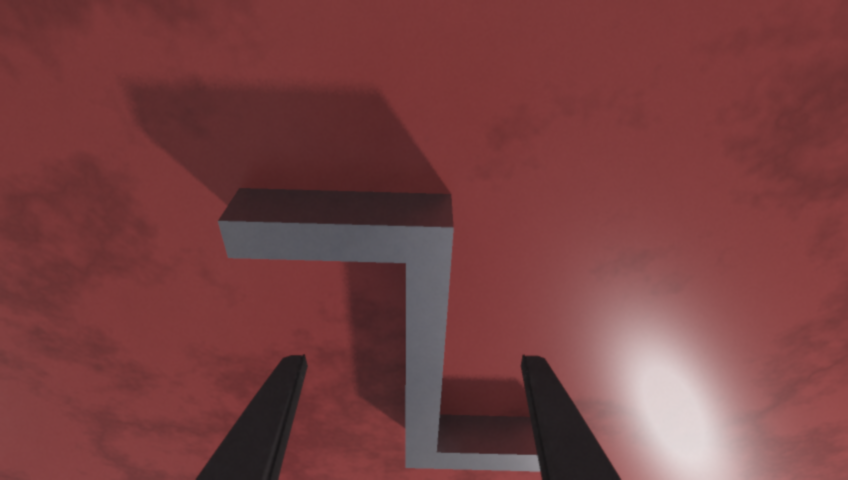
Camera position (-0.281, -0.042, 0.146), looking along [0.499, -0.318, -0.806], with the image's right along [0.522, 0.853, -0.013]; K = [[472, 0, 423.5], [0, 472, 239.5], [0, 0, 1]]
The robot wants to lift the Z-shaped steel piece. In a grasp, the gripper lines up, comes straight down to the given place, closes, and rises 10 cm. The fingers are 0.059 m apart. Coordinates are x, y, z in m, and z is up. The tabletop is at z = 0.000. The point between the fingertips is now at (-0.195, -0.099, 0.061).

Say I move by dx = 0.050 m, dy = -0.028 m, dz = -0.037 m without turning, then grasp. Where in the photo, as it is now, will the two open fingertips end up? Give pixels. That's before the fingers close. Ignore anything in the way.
(352, 379) and (496, 379)

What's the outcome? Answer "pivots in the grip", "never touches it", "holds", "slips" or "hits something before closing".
never touches it
